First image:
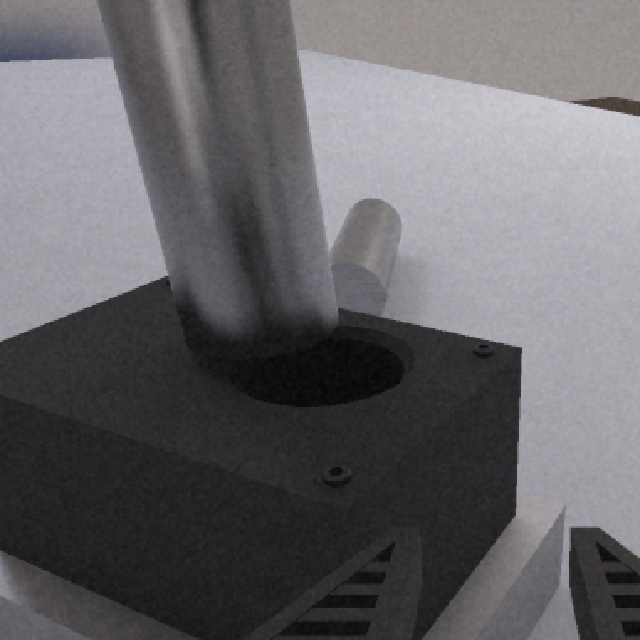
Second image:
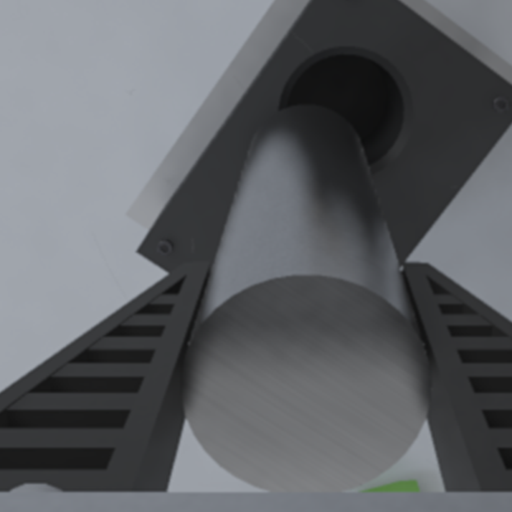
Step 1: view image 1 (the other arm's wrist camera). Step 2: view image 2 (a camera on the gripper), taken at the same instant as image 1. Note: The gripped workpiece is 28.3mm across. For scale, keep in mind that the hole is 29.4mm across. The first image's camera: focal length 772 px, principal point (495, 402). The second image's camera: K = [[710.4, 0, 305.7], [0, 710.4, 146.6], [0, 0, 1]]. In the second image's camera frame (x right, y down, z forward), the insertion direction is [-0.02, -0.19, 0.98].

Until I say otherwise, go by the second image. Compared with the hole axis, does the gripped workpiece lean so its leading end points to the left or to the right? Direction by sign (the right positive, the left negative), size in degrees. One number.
1
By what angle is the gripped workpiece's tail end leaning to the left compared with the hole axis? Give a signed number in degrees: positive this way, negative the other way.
1
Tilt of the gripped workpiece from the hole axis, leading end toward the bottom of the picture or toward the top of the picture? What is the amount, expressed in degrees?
3° up
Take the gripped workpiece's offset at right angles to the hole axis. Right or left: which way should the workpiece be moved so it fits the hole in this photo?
right
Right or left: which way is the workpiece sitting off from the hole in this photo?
left
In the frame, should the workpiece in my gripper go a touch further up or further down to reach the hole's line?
up
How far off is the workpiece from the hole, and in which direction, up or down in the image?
11 mm down
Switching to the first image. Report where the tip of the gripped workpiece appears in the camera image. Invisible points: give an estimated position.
(263, 328)
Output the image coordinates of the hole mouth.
(323, 362)
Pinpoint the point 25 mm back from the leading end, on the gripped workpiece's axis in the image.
(236, 196)
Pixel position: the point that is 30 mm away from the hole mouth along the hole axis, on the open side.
(307, 198)
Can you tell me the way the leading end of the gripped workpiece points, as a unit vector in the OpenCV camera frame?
[0.05, 0.88, 0.48]
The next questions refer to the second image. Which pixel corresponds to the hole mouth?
(346, 114)
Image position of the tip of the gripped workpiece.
(306, 161)
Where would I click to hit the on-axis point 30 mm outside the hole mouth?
(357, 135)
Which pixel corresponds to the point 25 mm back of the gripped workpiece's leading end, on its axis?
(306, 193)
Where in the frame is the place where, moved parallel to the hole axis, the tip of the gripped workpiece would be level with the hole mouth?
(305, 158)
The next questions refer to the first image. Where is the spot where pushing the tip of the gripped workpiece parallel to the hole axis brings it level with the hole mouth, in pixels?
(265, 343)
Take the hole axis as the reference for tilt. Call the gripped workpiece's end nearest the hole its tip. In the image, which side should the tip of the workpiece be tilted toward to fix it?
Left
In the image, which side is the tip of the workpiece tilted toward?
Right
